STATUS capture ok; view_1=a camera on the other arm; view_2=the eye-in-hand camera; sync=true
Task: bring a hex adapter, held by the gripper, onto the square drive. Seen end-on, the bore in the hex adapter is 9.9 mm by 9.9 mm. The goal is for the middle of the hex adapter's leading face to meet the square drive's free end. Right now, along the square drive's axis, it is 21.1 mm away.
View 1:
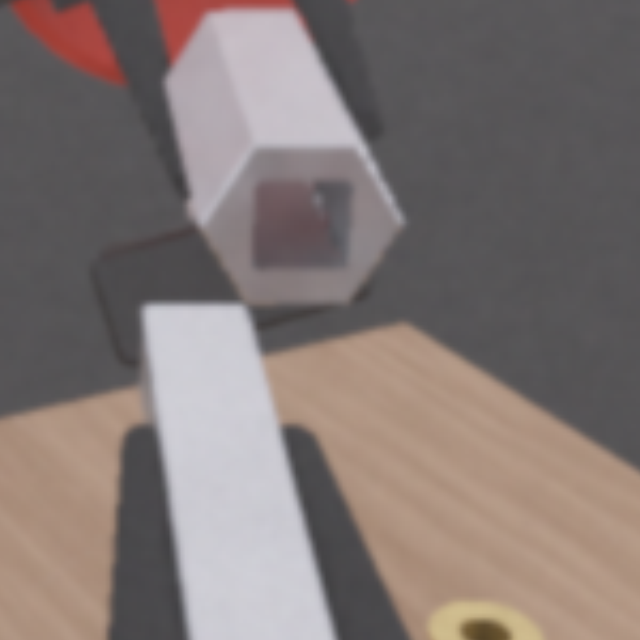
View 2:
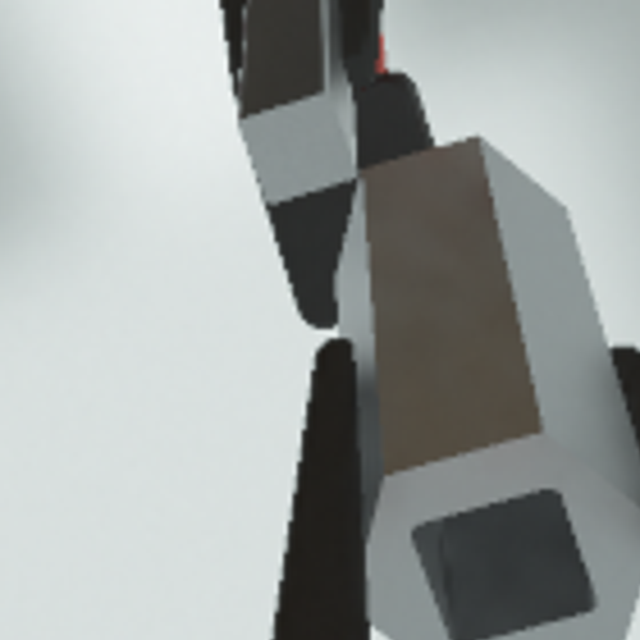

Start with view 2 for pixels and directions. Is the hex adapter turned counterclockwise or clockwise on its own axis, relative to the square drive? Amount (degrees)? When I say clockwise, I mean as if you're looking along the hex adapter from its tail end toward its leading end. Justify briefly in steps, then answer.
Across its leading end, its midline runs from (343,272) to (559,208)
Matched to the square drive, that would run from (343,273) to (559,207)
So it's rolled about 1° clockwise
So: Clockwise, 1°
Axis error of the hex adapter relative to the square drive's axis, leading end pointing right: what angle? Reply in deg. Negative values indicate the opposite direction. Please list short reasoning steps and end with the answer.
Leading end at (450,240)
30 mm back along its center line: (482,435)
If it were straight, that would be at (482,435)
The difference has a component of 0.0 px left
At about 14.08 px/mm, that's 0.0 / 14.08 = 0.0 mm
Its tail end leans asin(0.0 / 30) = 0° that way
So: 0
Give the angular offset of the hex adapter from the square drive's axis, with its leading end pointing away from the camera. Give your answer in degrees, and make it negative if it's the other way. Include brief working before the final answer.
If it were straight, the hex adapter would be seen about 28° from end-on
It's seen about 28° from end-on
Its tail end leans 28 - 28 = 0°
So: 0
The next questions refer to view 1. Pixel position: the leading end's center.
(301,225)
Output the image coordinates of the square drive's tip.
(193,352)
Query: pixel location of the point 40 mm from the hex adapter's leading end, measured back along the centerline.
(253,94)
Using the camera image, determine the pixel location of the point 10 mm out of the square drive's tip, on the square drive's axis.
(183,303)
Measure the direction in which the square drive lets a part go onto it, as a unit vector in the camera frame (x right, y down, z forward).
[0.00, 0.36, -0.93]
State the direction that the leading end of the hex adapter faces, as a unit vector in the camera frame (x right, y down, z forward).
[0.00, 0.36, -0.93]
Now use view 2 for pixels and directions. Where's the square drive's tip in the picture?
(297,149)
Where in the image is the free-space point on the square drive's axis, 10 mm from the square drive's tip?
(297,194)
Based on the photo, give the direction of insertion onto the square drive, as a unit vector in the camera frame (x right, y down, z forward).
[0.01, -0.34, 0.94]
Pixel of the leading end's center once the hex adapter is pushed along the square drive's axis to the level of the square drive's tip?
(433,139)
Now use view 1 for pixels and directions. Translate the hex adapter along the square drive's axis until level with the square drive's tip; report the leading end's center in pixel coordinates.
(336,319)
